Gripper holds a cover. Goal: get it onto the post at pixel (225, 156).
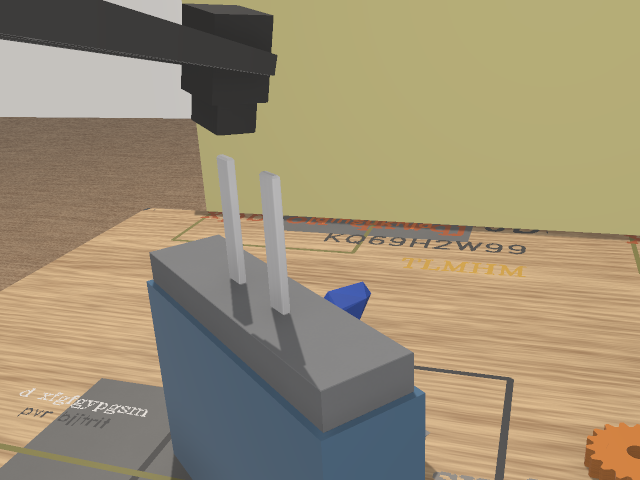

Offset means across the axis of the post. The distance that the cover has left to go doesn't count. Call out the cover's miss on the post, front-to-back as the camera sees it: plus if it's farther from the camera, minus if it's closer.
-11.5 mm
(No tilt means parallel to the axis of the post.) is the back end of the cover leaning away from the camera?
no
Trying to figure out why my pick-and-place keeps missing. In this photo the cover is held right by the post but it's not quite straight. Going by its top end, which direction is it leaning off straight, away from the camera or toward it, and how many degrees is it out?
Toward the camera, 5°
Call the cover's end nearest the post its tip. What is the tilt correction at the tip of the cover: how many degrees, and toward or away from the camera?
5° toward the camera
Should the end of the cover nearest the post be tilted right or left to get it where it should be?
right
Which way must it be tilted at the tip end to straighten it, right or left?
right
